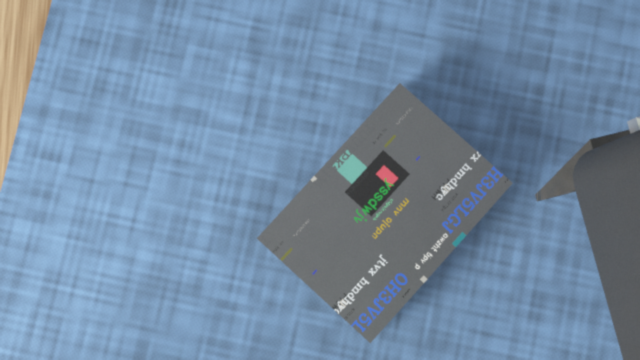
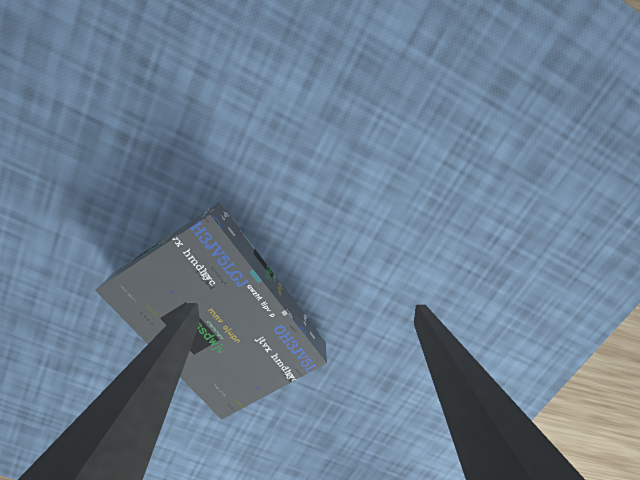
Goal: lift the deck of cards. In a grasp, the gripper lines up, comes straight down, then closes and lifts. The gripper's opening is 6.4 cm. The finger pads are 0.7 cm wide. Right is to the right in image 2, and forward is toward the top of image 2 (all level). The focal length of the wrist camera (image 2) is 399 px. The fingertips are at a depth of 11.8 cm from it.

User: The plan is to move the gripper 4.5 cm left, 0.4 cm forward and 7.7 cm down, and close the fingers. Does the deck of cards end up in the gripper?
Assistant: No.

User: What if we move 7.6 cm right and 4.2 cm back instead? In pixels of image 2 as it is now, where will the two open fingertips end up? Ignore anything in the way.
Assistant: (439, 415) and (624, 414)

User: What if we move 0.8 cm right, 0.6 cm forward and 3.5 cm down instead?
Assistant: (243, 246) and (414, 248)

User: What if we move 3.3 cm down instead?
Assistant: (221, 264) and (393, 266)

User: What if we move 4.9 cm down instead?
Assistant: (230, 247) and (385, 248)
